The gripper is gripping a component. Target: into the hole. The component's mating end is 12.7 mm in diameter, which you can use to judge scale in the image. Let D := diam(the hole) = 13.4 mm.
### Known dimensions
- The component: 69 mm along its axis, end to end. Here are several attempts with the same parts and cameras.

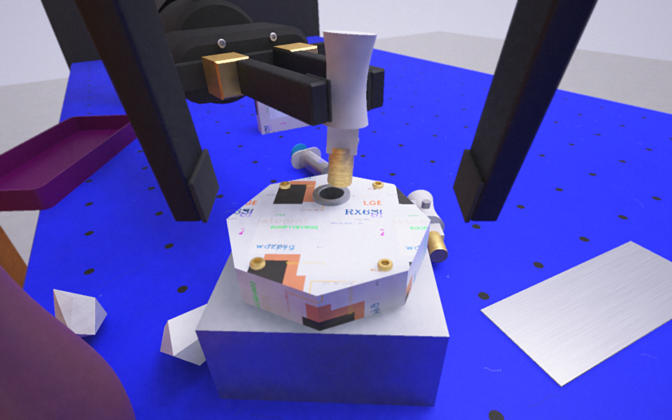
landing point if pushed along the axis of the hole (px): (340,198)

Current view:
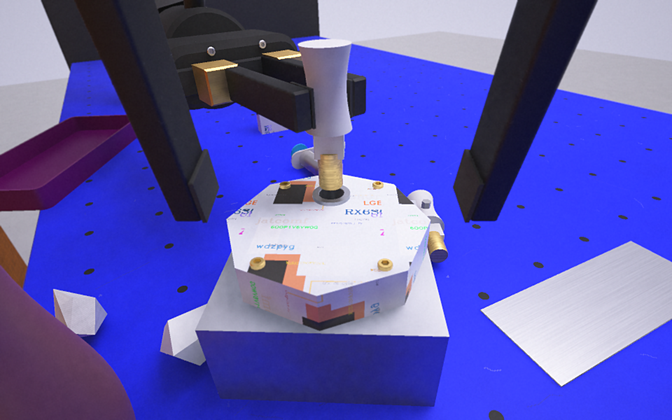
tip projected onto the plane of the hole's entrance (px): (331,192)

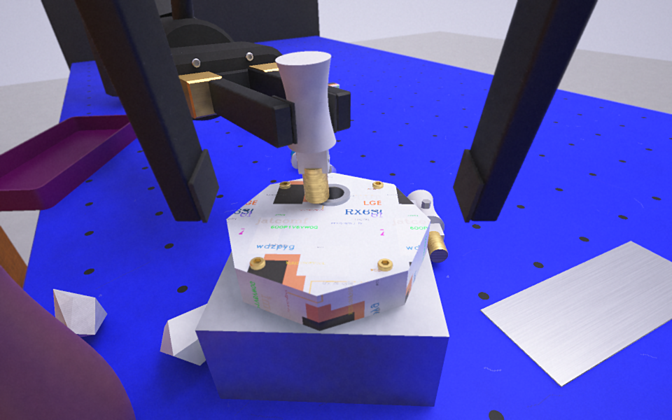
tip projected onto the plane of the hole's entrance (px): (317,198)

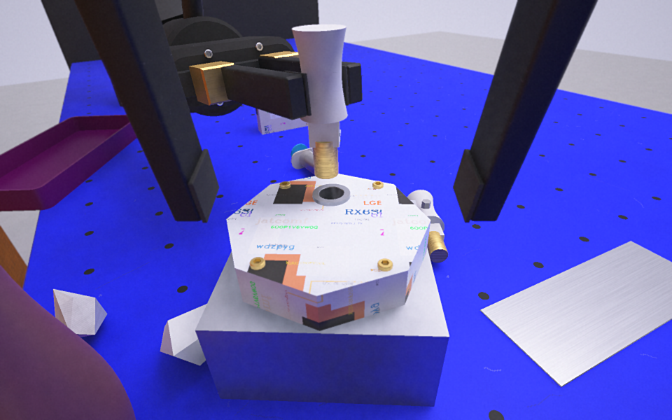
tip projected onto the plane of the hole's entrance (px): (327,191)

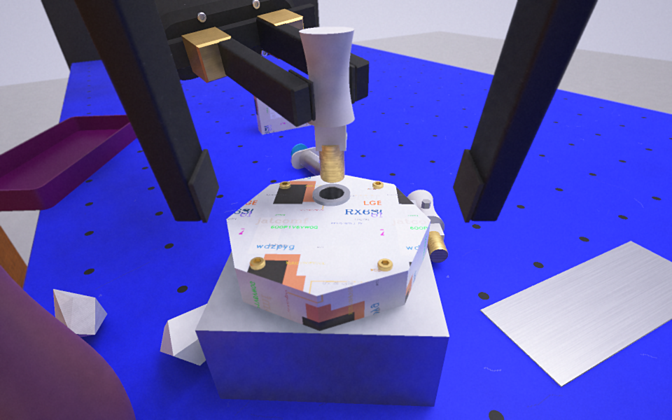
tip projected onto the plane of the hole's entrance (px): (333,194)

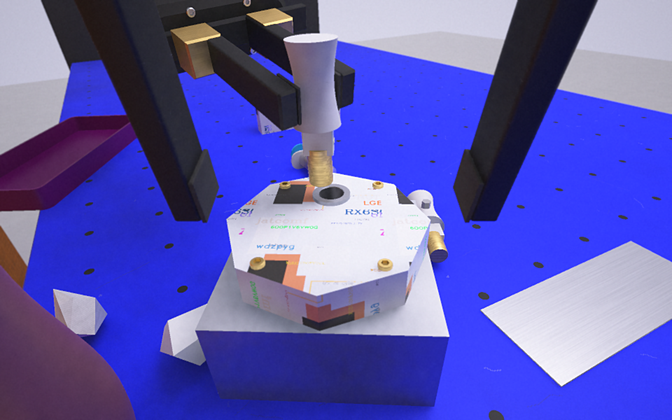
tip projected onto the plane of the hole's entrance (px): (322,193)

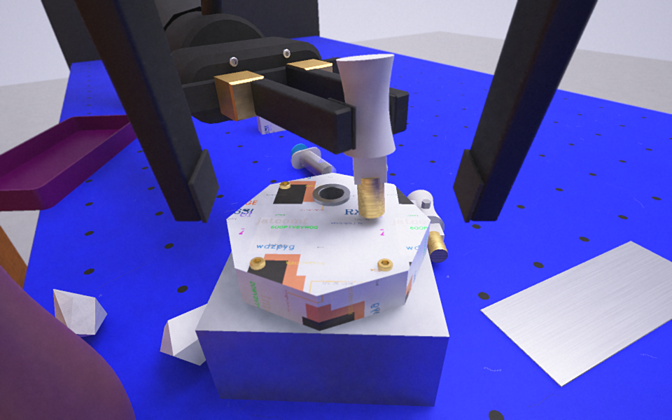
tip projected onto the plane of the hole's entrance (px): (371,215)

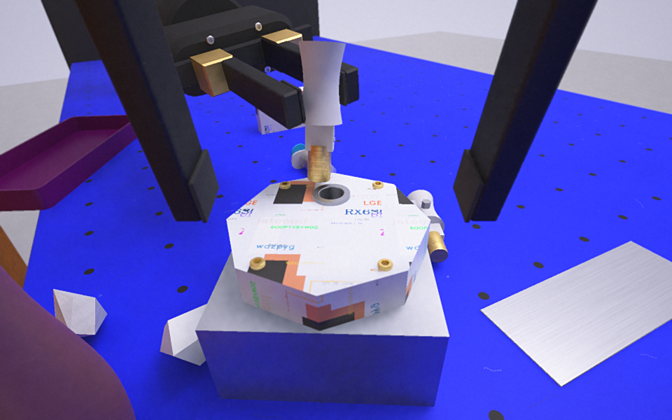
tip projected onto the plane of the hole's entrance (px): (319,184)
